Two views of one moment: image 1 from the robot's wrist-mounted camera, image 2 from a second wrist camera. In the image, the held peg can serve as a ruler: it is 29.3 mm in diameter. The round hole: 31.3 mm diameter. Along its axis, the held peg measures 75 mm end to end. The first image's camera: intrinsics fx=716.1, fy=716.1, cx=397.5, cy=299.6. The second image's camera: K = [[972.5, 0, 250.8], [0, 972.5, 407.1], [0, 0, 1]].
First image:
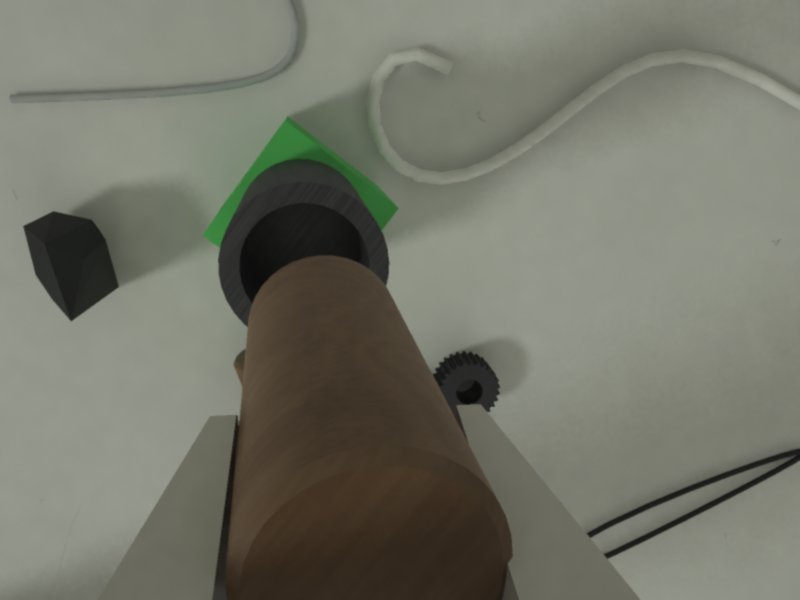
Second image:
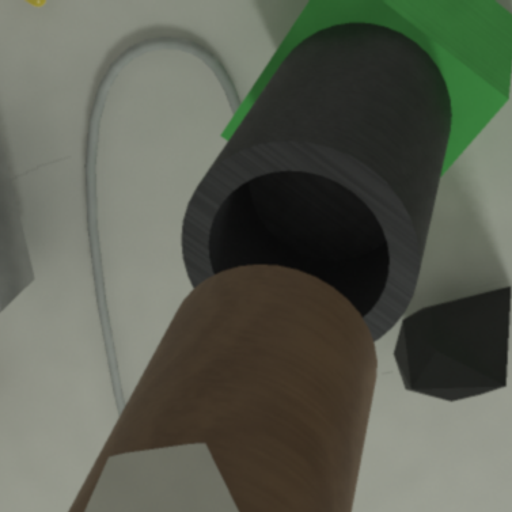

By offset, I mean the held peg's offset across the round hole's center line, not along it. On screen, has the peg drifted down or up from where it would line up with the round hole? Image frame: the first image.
Down

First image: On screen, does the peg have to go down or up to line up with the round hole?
Up

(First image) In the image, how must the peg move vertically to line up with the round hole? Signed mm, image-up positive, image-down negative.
+3.9 mm

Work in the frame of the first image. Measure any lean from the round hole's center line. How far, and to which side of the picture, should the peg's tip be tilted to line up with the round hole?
2° to the right

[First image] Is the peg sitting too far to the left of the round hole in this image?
No

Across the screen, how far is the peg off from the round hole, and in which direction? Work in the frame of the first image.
3.0 mm to the right

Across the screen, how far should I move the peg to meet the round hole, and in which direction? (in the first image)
3.0 mm to the left

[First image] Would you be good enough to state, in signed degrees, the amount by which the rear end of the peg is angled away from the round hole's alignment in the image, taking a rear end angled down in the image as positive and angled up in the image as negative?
+2°
